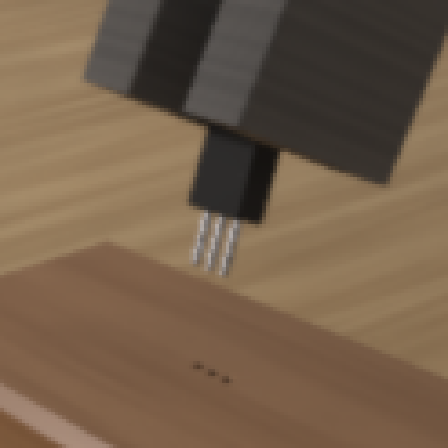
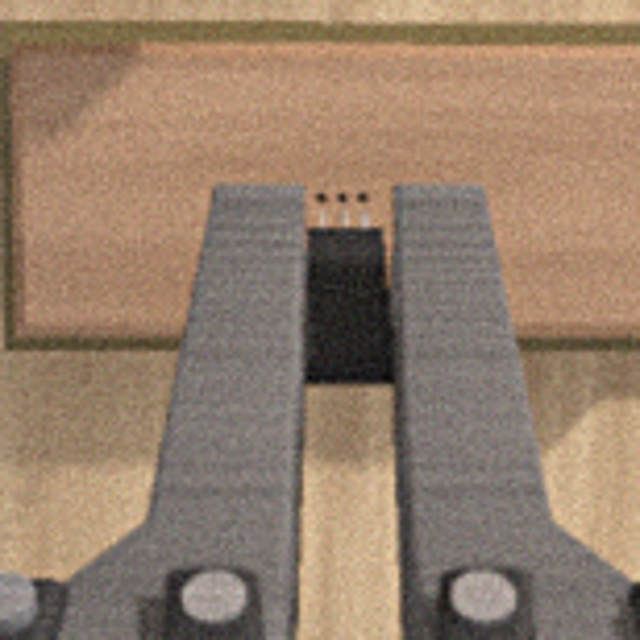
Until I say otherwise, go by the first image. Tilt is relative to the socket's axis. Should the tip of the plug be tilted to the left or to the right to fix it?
The tip should be tilted to the right.
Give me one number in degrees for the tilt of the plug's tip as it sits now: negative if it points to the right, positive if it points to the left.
+20°
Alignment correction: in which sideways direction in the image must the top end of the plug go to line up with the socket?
Left
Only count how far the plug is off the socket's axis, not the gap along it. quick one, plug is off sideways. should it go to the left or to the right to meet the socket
to the left
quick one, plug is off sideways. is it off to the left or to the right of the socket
to the right
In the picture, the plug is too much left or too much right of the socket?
Too much right
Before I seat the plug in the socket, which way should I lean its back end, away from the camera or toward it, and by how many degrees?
Toward the camera, by 15 degrees.
